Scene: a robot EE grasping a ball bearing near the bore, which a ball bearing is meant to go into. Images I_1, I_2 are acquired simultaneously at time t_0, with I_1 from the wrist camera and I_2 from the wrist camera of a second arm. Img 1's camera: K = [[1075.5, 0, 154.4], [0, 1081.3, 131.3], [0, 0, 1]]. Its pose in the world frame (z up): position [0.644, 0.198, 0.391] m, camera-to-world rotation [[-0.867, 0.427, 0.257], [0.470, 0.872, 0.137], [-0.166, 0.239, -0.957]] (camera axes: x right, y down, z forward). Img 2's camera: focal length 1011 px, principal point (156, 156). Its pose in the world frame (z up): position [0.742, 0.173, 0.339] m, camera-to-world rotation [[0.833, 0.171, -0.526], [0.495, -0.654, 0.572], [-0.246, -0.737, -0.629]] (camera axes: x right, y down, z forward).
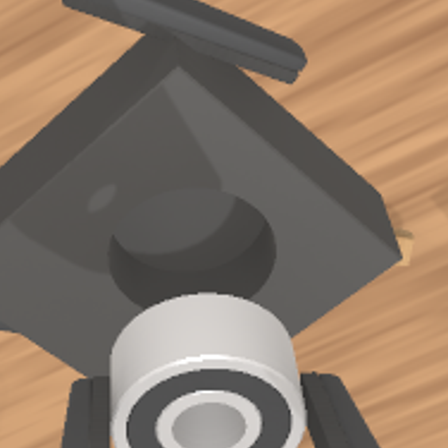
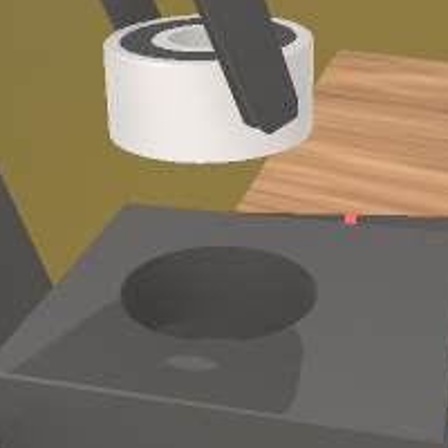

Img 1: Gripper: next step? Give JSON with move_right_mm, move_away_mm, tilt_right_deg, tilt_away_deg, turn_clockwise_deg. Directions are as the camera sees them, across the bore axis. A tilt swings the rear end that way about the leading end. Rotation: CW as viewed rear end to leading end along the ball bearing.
{"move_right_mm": 0.1, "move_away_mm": 0.5, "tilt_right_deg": 0, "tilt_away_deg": 0, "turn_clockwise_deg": 0}
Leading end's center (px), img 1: (202, 363)
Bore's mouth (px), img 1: (192, 256)
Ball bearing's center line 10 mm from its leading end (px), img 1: (208, 425)
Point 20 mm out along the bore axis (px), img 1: (202, 358)
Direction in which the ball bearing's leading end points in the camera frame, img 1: [-0.04, -0.55, 0.83]
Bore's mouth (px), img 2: (217, 289)
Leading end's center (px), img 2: (210, 126)
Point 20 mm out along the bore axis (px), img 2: (213, 135)
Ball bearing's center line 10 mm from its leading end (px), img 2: (207, 41)
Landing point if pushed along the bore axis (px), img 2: (215, 291)
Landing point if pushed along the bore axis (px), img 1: (191, 253)
